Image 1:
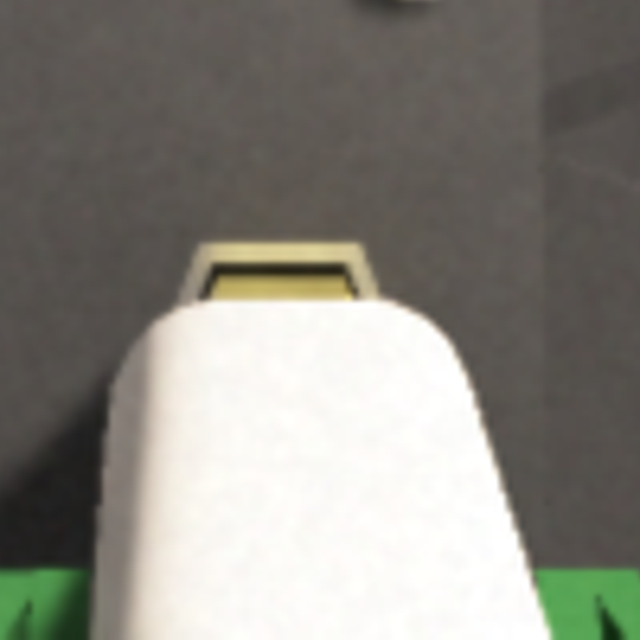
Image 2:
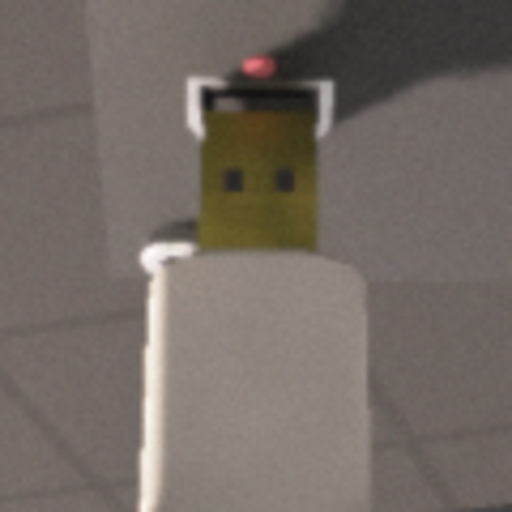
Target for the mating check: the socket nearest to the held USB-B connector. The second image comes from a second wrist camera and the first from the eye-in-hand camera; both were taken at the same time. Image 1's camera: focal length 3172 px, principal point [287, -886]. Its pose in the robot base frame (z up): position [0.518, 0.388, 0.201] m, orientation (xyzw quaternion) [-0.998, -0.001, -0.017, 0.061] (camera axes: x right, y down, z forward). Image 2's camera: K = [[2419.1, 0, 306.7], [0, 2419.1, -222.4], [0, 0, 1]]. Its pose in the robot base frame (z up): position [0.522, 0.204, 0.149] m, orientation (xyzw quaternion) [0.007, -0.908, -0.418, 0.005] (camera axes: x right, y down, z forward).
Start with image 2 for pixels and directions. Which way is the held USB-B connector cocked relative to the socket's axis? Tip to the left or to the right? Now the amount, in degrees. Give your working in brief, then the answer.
Tip at [259, 137]
20 mm back along its center line: [257, 398]
If it were straight, that would be at [256, 398]
The difference has a component of 0.7 px to the right
At about 15.27 px/mm, that's 0.7 / 15.27 = 0.0 mm
Its rear end leans asin(0.0 / 20) = 0° that way
Answer: 0°
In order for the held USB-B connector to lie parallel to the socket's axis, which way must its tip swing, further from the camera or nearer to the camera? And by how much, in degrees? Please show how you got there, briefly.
If it were straight, the held USB-B connector would be seen about 58° from end-on
It's seen about 58° from end-on
Its rear end leans 58 - 58 = 0°
Answer: 0°
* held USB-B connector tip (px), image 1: [280, 365]
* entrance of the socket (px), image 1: [279, 355]
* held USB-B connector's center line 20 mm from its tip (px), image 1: [296, 509]
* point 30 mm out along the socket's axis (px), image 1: [306, 584]
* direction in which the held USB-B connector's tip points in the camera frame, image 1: [-0.03, 0.12, 0.99]
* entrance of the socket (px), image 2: [259, 116]
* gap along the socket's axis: 1.7 mm
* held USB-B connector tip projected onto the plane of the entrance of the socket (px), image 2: [259, 116]
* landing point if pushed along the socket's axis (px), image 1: [279, 354]
